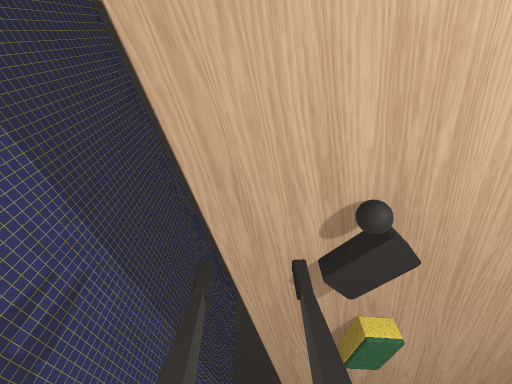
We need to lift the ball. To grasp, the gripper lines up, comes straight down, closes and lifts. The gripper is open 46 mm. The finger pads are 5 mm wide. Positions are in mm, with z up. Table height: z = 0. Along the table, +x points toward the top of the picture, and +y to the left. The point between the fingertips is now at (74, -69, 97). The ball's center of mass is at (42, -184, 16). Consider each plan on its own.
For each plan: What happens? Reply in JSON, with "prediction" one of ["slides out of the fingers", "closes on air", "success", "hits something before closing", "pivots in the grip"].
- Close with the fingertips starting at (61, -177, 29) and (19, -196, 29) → {"prediction": "slides out of the fingers"}
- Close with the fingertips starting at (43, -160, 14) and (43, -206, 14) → {"prediction": "success"}
